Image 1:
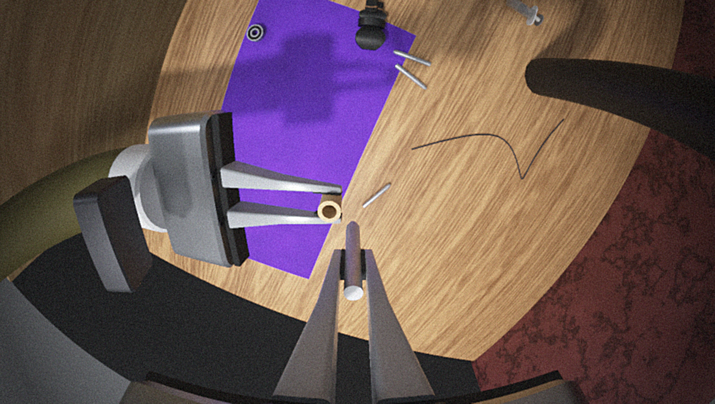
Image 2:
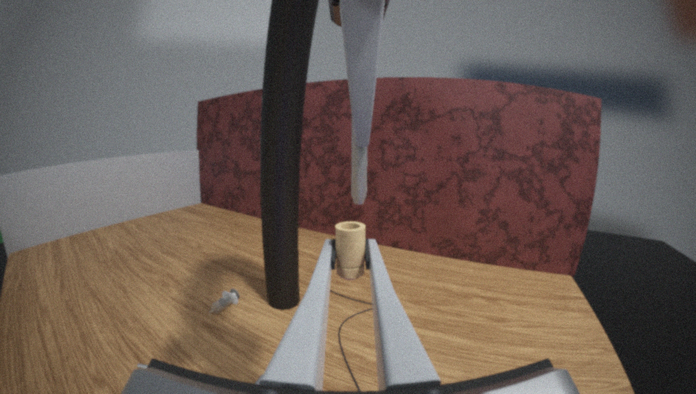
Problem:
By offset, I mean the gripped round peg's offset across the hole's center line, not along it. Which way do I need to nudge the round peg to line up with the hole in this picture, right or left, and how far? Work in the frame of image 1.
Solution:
Left, 14 mm
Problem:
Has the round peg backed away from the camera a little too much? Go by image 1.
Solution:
Yes
